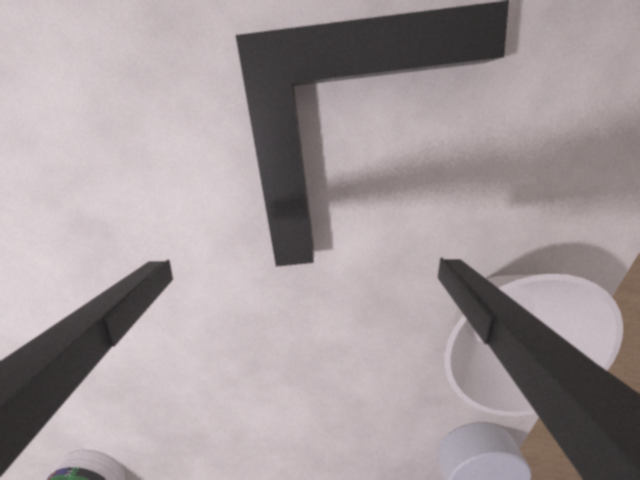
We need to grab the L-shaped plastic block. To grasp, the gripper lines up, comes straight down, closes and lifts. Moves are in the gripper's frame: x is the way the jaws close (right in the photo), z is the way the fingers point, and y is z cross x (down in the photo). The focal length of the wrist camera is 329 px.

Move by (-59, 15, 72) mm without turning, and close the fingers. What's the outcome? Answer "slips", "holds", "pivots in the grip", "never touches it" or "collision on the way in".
collision on the way in
